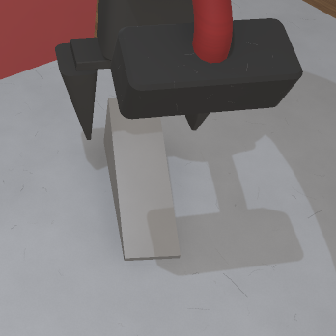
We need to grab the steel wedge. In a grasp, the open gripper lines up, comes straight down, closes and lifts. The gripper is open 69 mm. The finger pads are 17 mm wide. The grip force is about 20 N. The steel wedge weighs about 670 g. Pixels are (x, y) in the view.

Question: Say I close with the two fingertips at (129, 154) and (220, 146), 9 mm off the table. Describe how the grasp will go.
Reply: A finger hits the steel wedge on the way in.
